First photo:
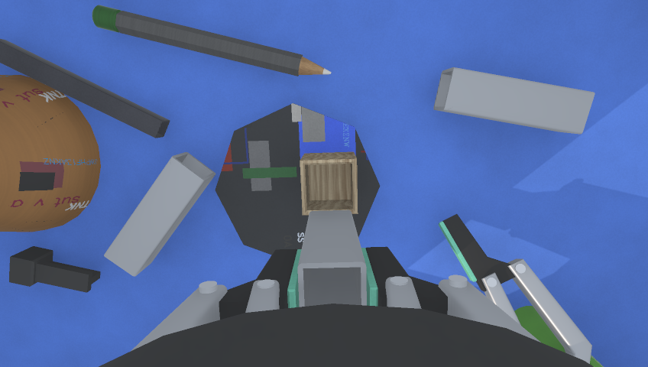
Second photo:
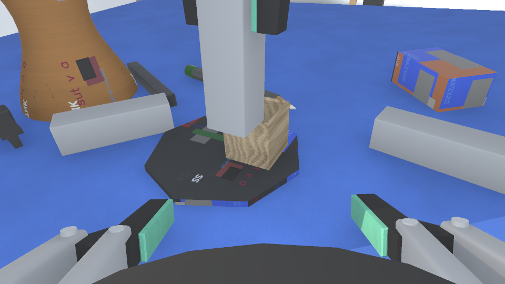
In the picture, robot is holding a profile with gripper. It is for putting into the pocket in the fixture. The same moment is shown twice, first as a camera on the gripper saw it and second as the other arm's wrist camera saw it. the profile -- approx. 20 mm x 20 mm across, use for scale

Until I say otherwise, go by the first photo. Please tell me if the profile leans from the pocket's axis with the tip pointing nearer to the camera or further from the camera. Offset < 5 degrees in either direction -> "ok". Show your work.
Tip at (330, 231)
50 mm back along its center line: (332, 272)
If it were straight, that would be at (329, 279)
The difference has a component of 6.8 px nearer to the camera
At about 2.72 px/mm, that's 6.8 / 2.72 = 2.5 mm
Its back end leans asin(2.5 / 50) = 3° that way, so its tip points further from the camera
So: ok

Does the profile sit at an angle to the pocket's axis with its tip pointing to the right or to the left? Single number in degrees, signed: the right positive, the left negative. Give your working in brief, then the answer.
Tip at (330, 231)
50 mm back along its center line: (332, 272)
If it were straight, that would be at (329, 279)
The difference has a component of 2.2 px to the right
At about 2.93 px/mm, that's 2.2 / 2.93 = 0.8 mm
Its back end leans asin(0.8 / 50) = 1° that way, so its tip points to the left
So: -1

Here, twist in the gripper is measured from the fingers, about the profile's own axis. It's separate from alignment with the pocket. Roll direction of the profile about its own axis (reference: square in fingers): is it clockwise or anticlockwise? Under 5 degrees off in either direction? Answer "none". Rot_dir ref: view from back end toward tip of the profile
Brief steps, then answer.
Across its tip, its midline runs from (309, 231) to (351, 230)
Square in the fingers, that would run from (309, 231) to (351, 230)
So it's rolled about 0°
So: none

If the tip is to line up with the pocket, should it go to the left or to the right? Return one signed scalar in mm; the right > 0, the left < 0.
-1.7

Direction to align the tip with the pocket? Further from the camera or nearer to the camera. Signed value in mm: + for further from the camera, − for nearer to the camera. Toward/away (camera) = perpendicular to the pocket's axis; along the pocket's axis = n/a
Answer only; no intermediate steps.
-20.7

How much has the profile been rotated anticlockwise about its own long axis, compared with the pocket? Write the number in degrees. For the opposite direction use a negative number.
0

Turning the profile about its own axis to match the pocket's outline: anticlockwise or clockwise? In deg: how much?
0 degrees
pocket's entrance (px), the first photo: (329, 187)
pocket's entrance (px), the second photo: (256, 106)
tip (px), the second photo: (236, 123)
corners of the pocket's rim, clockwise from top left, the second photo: (227, 112), (247, 94), (283, 101), (266, 120)
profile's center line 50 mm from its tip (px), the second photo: (232, 8)
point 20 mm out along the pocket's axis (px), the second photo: (254, 69)
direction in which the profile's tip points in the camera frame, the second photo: [0.00, 0.85, 0.53]
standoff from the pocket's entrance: 1.3 mm
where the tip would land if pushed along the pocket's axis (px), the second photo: (236, 125)
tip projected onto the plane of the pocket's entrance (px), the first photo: (330, 230)

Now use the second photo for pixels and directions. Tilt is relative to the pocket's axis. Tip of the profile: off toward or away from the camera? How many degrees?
Toward, 2°

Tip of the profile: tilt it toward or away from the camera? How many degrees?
Away, 2°
